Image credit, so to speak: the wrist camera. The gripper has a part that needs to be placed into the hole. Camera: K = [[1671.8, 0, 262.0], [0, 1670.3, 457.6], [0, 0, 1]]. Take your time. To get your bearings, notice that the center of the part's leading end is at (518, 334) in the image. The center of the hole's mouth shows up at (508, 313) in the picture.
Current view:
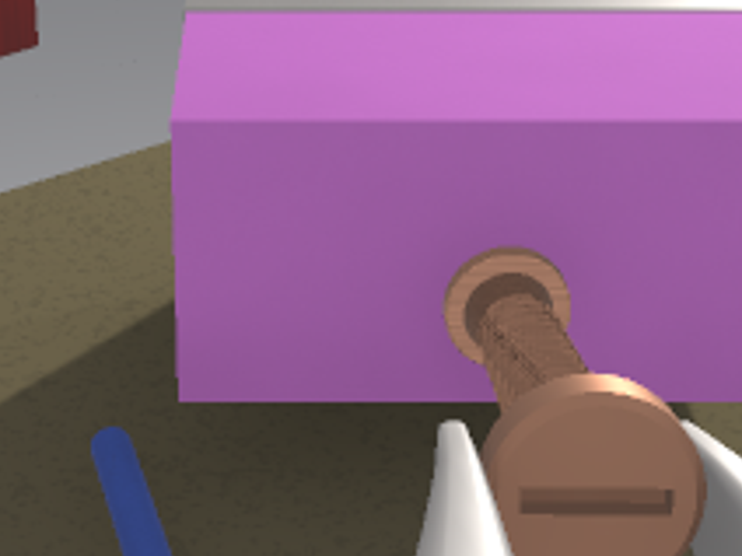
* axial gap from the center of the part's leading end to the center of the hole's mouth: 8.7 mm
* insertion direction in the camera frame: [0.00, -0.50, 0.87]

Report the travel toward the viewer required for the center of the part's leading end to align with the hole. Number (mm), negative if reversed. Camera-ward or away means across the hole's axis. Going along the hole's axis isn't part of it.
-0.8
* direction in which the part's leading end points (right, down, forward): [0.03, -0.32, 0.95]
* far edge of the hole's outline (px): (520, 351)
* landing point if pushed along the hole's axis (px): (510, 308)
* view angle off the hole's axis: 26 degrees
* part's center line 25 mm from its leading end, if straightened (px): (544, 419)

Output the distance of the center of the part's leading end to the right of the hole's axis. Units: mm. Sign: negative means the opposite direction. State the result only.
+0.5
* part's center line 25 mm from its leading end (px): (541, 382)

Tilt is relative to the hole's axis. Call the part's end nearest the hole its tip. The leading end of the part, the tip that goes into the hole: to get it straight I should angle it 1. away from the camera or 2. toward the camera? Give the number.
2
